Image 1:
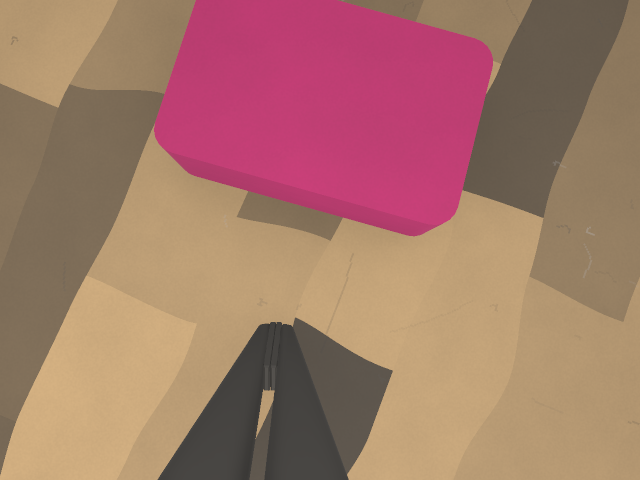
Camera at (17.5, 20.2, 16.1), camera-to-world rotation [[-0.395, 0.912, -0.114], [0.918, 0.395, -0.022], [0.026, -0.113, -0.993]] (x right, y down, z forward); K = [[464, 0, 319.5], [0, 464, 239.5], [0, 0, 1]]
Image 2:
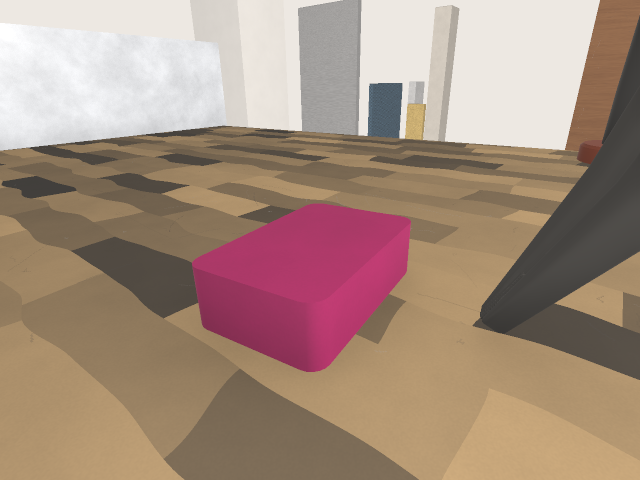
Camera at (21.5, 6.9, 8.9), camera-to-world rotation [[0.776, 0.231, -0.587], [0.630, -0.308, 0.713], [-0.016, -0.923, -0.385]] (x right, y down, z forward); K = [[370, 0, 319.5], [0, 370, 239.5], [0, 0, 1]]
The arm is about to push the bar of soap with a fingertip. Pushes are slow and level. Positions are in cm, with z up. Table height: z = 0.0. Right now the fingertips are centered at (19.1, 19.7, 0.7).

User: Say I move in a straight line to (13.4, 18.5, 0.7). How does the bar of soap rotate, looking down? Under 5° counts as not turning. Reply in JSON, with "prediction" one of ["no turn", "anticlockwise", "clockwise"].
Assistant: {"prediction": "no turn"}
